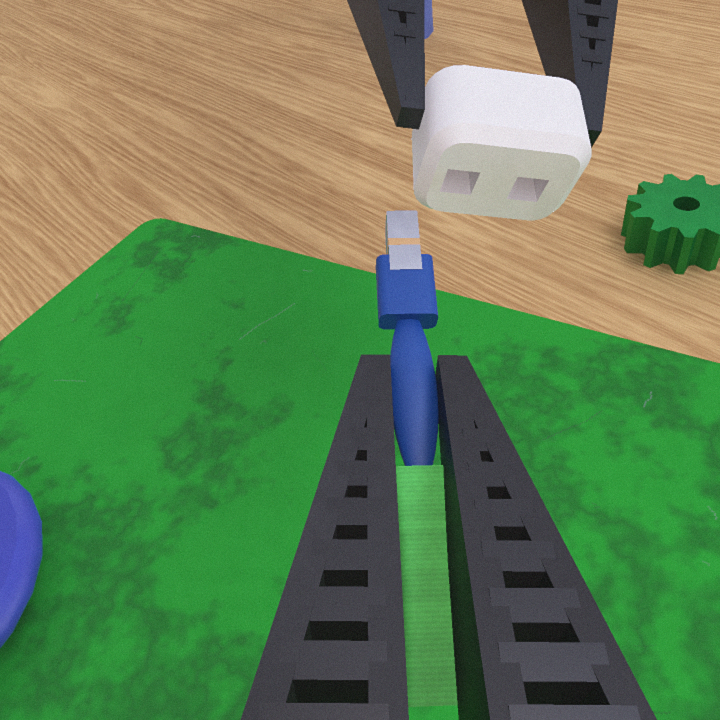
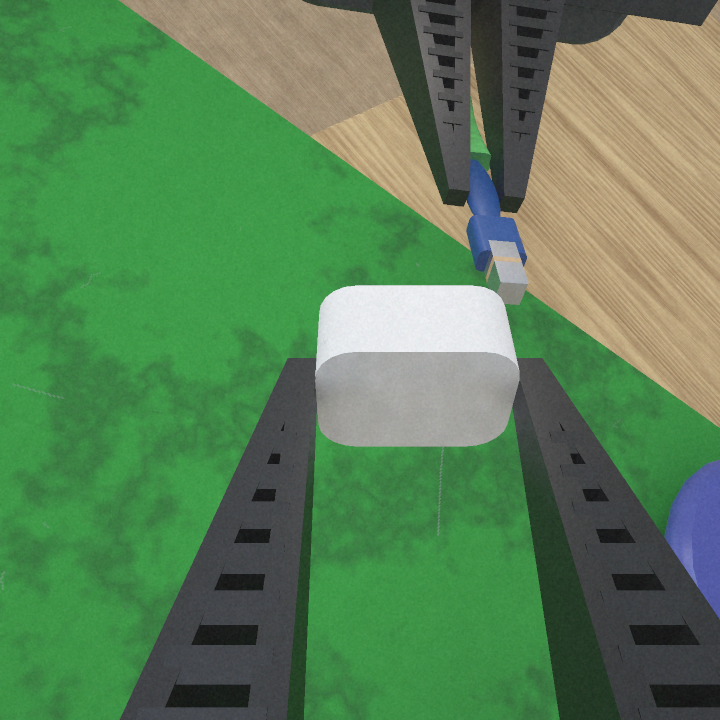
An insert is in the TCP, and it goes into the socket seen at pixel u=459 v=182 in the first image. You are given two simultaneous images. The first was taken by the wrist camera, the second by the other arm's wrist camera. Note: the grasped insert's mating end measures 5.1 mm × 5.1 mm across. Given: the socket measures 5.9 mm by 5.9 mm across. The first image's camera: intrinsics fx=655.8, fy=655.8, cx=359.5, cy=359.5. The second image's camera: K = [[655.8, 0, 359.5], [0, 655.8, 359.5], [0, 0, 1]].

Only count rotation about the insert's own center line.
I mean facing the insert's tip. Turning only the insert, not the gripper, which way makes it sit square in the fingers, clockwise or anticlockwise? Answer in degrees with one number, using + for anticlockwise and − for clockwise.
-1
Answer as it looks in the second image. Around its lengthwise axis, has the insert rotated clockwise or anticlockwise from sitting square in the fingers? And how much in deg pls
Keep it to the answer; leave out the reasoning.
anticlockwise, 1°
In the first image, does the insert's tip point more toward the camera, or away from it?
away
